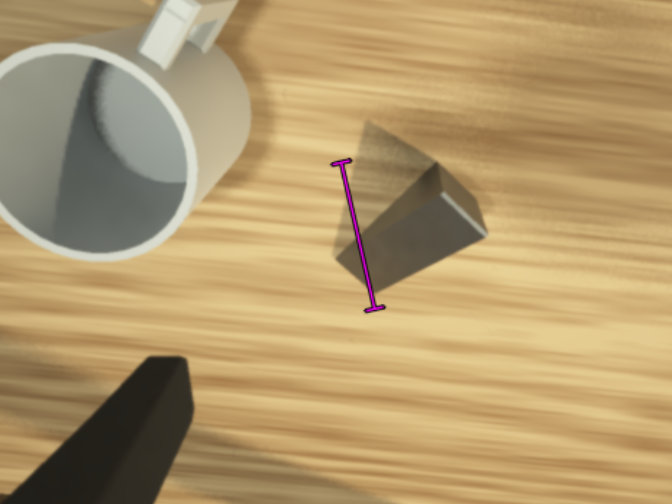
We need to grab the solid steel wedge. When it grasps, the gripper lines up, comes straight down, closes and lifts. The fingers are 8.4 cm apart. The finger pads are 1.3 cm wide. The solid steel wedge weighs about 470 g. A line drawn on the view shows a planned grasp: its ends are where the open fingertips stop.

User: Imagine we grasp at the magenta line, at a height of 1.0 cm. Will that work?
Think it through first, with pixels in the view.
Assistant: Open fingertips: (341, 162) and (374, 308)
Way in: clear.
The fingers overlap it by 0.9 cm from their tips.
They meet a corner or a slope.
That's too steep for friction to hold.
Answer: No.
